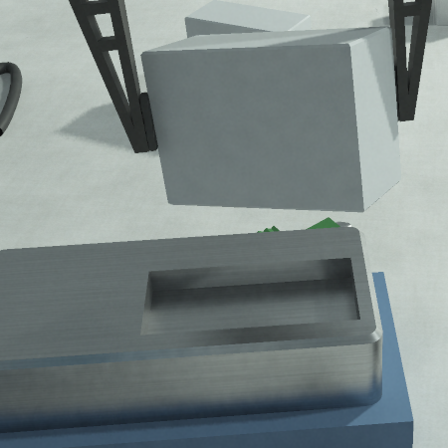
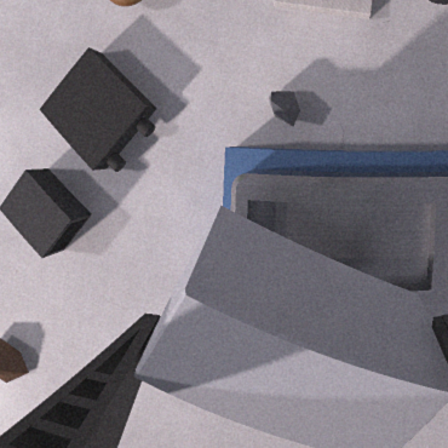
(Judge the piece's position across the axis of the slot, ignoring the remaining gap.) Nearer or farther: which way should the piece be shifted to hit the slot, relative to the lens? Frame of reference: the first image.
Nearer

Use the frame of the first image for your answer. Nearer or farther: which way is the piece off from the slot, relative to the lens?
Farther

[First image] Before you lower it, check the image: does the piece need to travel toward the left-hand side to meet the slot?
Yes

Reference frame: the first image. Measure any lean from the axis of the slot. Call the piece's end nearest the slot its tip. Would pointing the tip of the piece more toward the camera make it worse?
Yes

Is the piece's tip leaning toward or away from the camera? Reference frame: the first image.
It's leaning toward the camera.

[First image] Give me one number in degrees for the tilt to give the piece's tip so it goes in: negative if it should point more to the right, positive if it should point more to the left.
+2°

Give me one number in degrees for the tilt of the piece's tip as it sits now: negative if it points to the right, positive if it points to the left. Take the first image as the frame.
-2°
